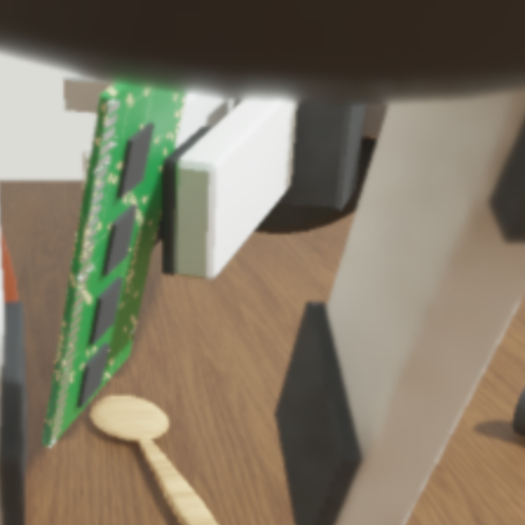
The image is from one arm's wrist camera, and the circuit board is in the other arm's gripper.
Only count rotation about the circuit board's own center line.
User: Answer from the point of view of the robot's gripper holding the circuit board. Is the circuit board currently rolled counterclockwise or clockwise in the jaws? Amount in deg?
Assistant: 13° counterclockwise
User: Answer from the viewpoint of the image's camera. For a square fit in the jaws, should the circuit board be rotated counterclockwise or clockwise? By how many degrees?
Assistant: 13° counterclockwise
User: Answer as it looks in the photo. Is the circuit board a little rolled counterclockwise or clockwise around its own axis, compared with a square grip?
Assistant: Clockwise
